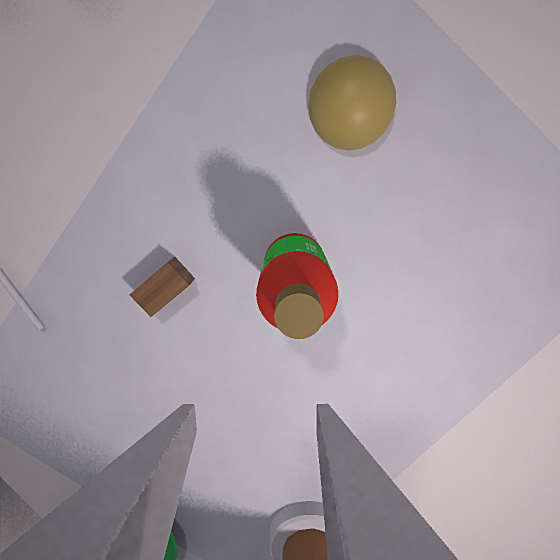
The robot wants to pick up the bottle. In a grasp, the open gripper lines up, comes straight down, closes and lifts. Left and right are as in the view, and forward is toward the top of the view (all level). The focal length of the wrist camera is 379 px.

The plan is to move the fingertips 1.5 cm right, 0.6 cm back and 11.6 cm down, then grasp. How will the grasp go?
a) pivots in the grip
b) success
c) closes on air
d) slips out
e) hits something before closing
b

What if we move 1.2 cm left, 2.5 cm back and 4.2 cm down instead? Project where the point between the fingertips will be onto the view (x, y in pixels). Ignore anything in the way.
[235, 405]

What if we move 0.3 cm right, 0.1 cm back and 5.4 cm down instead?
[271, 342]
